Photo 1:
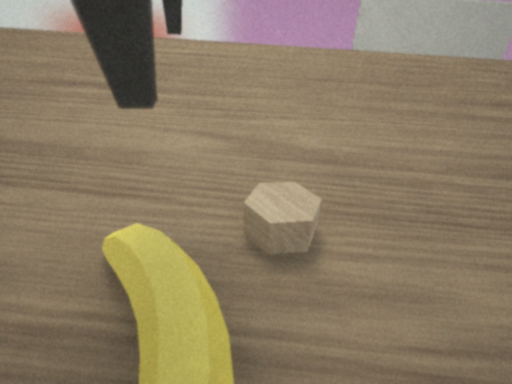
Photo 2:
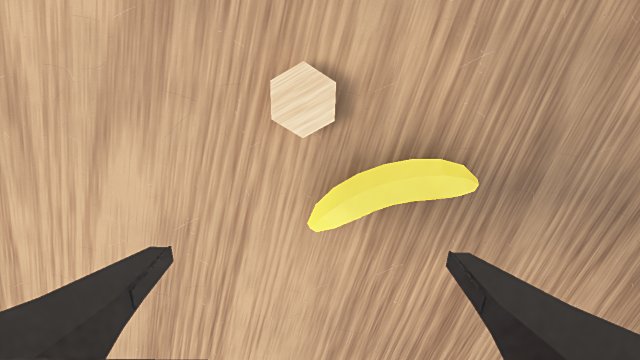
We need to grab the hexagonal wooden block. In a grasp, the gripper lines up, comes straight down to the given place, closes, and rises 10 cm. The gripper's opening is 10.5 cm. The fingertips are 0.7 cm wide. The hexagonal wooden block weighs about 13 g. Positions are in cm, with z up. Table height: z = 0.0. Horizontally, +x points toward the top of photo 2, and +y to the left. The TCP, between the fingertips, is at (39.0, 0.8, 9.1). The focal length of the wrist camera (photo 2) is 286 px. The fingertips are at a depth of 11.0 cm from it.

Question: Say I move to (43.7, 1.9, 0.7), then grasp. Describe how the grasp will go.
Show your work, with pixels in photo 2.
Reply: Open fingertips: (207, 106) and (380, 112)
Their height above the table: 0.7 cm
Way in: clear.
The fingers overlap it by 1.3 cm from their tips.
Width at the pads: 3.5 cm
Once gripped, the pads press on it head-on.
Weight: about 13 g
Center of mass: (303, 100), 0.6 cm horizontally from the middle of where it's gripped
The pads can hold that.
Answer: It's held firmly, and lifts cleanly.

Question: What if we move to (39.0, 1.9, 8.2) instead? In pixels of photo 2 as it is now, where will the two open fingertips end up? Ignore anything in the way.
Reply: (154, 242) and (410, 246)

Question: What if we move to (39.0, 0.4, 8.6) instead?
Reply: (188, 246) and (451, 251)
